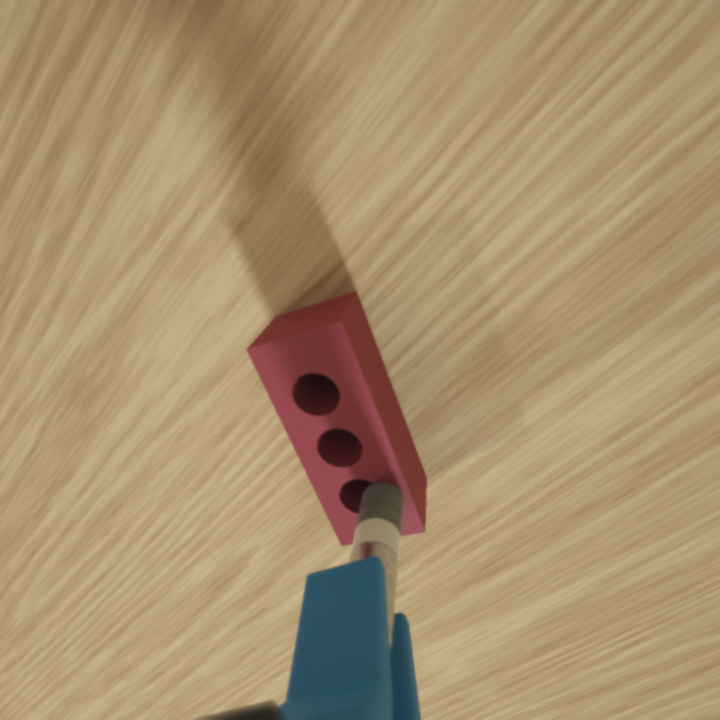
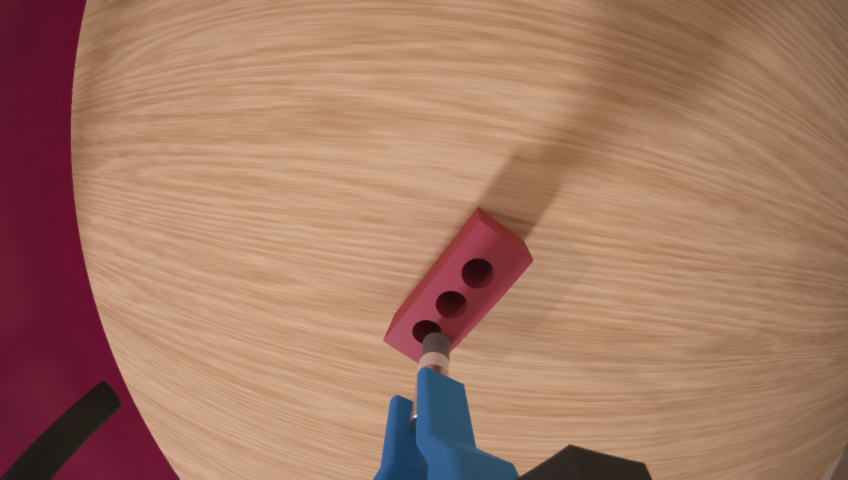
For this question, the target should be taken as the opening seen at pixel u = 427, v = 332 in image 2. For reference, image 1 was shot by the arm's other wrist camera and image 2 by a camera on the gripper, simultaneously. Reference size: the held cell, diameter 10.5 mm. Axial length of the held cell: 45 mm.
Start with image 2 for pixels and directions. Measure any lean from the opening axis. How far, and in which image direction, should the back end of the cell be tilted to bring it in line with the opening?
2.2° to the left
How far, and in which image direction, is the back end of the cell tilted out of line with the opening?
2.2° to the right
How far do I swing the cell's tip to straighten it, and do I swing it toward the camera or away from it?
1.6°, toward the camera
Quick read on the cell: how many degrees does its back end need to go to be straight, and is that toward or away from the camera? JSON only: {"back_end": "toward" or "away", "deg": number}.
{"back_end": "away", "deg": 1.6}
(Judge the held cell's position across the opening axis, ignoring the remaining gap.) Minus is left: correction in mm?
-4.4 mm
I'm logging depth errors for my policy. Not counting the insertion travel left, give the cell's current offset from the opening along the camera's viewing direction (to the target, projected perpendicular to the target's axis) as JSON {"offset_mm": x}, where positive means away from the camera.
{"offset_mm": 3.7}
